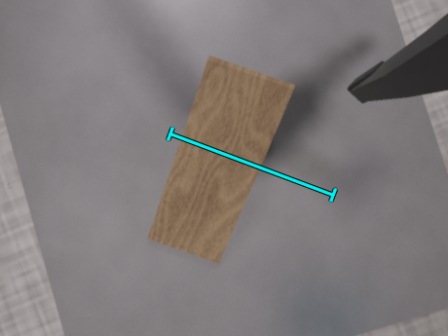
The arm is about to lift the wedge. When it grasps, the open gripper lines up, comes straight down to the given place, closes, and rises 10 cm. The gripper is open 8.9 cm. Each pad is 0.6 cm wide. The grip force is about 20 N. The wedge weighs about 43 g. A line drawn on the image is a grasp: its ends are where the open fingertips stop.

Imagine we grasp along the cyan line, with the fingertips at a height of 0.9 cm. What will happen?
It's held firmly, and lifts cleanly.
